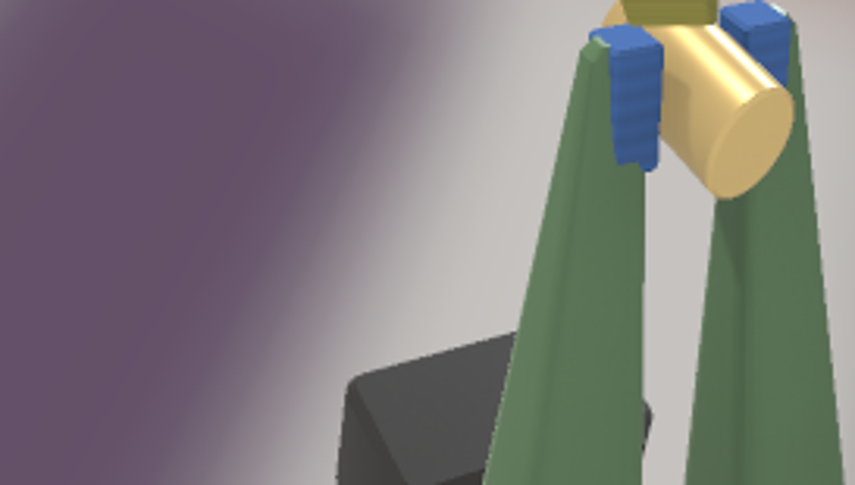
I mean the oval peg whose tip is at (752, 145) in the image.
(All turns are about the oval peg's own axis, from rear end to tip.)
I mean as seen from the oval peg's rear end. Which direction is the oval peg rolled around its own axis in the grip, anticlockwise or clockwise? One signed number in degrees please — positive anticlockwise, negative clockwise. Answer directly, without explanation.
+30
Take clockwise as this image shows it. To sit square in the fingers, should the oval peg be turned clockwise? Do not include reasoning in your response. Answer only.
No
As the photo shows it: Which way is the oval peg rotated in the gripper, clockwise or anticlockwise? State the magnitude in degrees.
30 degrees clockwise
